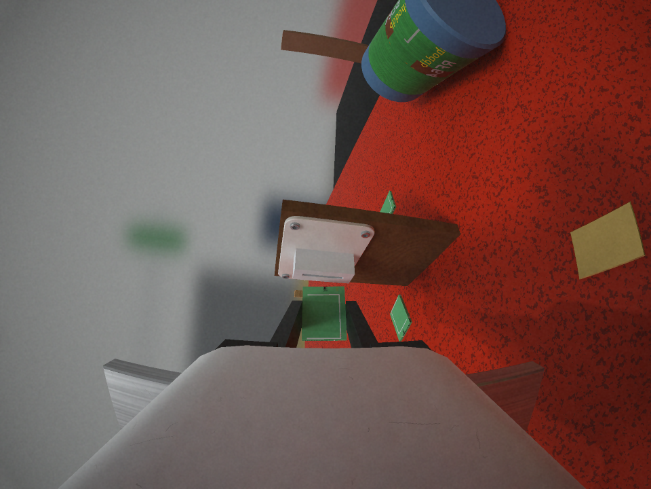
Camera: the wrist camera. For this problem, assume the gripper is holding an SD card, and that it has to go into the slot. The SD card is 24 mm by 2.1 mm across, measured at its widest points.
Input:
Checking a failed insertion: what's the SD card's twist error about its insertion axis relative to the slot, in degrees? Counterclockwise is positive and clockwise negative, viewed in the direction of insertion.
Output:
11°
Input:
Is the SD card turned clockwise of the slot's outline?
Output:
No.
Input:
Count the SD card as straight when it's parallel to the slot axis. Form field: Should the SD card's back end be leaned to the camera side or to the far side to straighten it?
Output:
The back end should be leaned 3° to the far side.
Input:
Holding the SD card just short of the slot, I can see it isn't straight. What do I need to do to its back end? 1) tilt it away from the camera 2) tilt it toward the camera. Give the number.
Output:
1
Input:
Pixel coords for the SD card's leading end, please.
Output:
[323, 287]
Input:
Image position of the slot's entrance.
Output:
[323, 276]
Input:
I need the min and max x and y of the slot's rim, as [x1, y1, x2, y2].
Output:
[302, 274, 343, 279]
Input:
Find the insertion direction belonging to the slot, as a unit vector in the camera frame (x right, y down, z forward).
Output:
[0.00, -0.85, 0.53]
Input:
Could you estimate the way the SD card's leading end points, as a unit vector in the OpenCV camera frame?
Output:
[-0.01, -0.82, 0.57]
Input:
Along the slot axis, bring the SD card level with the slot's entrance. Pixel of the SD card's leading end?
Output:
[323, 275]
